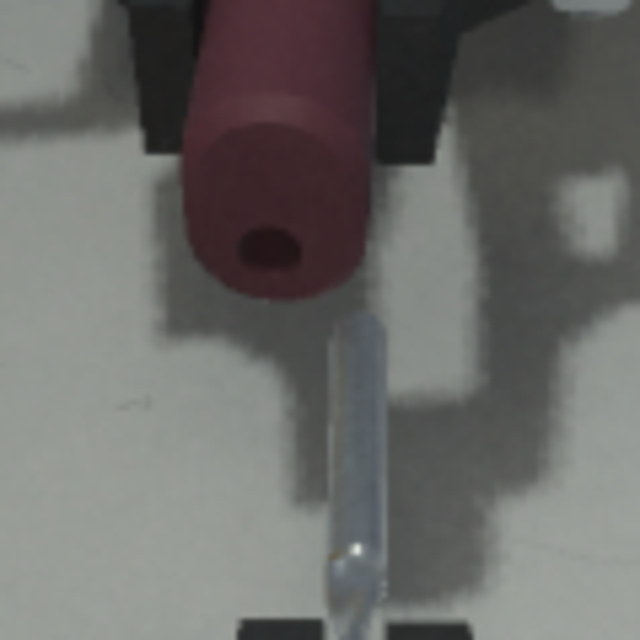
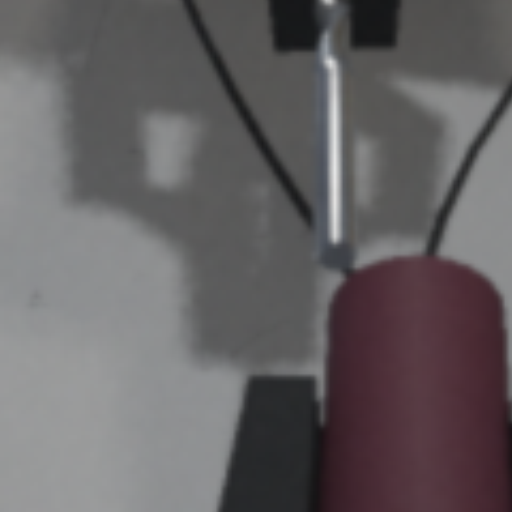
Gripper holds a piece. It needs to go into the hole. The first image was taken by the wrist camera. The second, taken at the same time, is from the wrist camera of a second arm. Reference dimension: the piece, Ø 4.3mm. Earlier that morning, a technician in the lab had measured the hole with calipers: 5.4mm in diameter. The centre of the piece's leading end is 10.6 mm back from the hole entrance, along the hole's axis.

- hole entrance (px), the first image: [269, 252]
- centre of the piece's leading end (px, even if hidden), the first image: [359, 328]
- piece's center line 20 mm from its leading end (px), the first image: [356, 513]
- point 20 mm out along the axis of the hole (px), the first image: [247, 425]
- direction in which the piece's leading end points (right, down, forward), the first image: [0.02, -0.77, 0.64]
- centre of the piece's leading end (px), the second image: [336, 259]
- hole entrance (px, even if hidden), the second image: [421, 356]
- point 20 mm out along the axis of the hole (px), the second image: [420, 204]
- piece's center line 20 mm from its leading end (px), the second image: [334, 114]
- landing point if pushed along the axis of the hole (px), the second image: [332, 343]
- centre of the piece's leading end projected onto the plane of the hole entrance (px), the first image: [366, 239]

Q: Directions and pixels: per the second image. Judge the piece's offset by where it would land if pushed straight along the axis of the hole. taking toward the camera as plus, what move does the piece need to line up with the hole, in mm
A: -1 mm

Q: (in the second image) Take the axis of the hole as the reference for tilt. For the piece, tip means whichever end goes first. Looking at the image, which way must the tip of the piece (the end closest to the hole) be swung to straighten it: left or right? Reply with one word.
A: left

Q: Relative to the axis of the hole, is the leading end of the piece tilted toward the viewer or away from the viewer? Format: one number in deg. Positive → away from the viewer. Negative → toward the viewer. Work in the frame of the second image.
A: +3

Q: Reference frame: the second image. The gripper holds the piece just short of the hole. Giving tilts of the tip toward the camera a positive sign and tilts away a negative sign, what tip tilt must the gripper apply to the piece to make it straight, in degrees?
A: +3°
